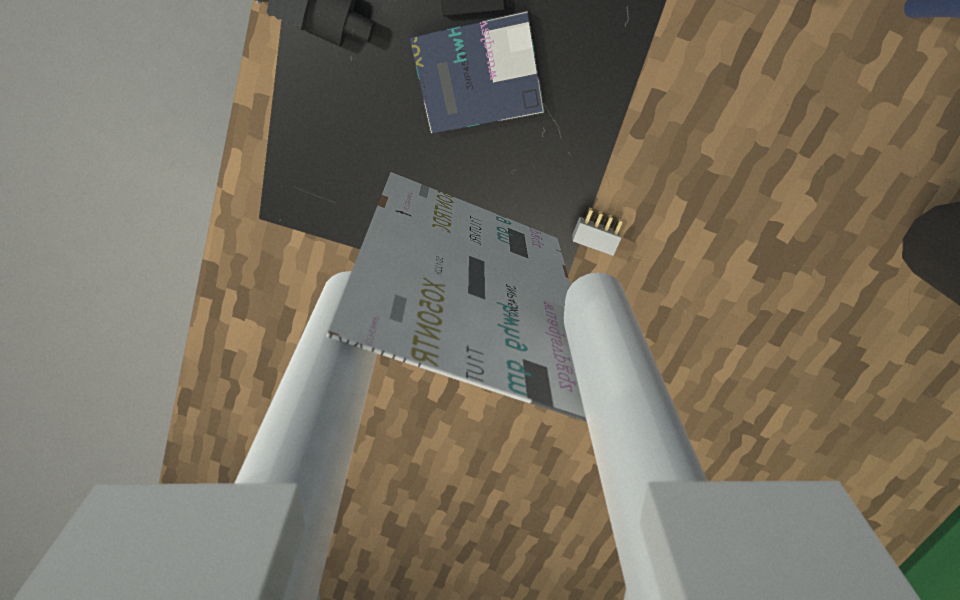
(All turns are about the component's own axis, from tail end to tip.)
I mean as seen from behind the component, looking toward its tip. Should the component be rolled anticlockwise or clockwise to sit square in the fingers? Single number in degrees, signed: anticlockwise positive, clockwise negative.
22

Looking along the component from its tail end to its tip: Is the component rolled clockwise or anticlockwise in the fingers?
clockwise
